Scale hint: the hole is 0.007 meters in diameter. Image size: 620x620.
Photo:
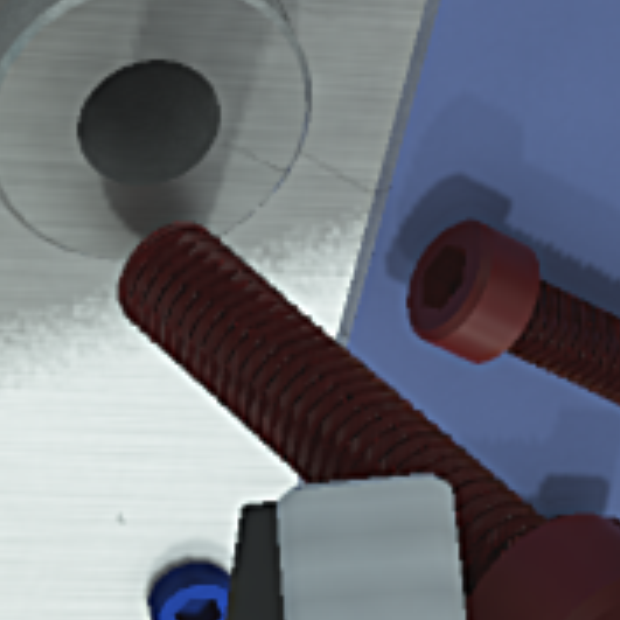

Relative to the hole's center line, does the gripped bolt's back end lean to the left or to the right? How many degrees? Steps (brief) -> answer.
Tip at (165, 272)
20 mm back along its center line: (415, 494)
If it were straight, that would be at (261, 527)
The difference has a component of 156.7 px to the right
At about 22.9 px/mm, that's 156.7 / 22.9 = 6.8 mm
Its back end leans asin(6.8 / 20) = 20° that way, so its tip points to the left
Answer: Right, 20 degrees

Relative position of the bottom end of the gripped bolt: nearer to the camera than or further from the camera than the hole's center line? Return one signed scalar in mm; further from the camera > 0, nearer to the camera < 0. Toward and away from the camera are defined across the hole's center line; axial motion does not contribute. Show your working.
Tip at (165, 272), hole at (149, 123)
Gap along the axis ≈ 2.2 mm
Pushed straight in, it lands at (156, 247)
Its miss has a component of 118.2 px further from the camera
Scale that way ≈ 17.03 px/mm
Offset = 118.2 / 17.03 = 6.9 mm
Answer: 6.9

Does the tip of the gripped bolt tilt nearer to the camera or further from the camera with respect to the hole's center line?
Nearer

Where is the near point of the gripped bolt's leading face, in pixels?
(151, 230)

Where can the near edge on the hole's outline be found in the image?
(127, 65)

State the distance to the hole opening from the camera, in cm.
15.0 cm

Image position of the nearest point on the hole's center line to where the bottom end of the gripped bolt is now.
(158, 147)
